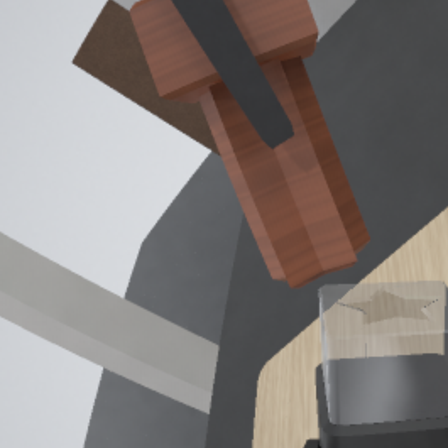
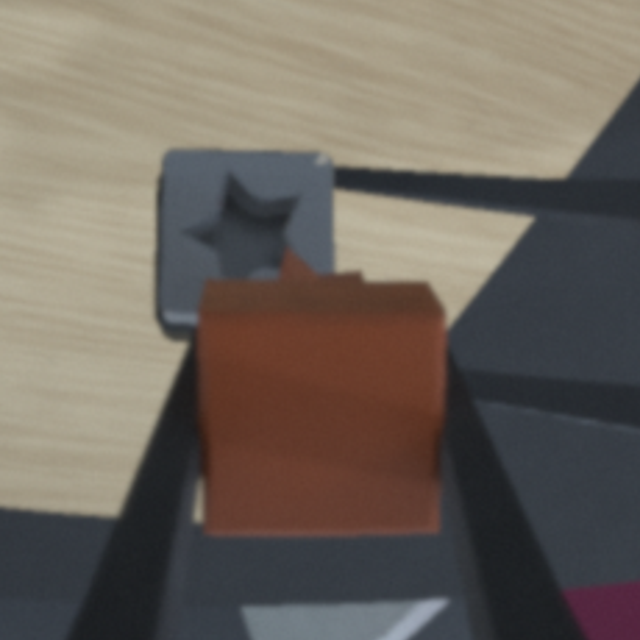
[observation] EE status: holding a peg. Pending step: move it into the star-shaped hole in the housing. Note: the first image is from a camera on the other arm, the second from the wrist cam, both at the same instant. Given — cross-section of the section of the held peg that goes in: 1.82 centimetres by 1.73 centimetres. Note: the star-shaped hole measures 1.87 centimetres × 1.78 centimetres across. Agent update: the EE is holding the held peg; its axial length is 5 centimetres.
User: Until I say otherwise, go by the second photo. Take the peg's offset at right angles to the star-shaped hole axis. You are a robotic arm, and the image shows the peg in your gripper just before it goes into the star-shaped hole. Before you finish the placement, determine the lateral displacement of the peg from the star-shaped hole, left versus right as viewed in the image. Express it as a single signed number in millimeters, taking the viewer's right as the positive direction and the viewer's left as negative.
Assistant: +8 mm
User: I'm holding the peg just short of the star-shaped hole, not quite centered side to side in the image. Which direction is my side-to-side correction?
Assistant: Leftward.
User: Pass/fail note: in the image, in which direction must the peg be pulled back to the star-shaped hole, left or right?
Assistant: Left
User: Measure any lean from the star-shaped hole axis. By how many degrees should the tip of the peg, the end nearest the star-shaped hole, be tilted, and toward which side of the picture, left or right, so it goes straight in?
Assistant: 3° to the left
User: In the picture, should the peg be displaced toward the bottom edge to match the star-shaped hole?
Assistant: No
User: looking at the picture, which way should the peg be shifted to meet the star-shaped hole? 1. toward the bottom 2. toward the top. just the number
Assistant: 2
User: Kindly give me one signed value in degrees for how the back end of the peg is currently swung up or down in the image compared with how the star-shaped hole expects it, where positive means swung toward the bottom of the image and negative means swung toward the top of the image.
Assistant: +21°
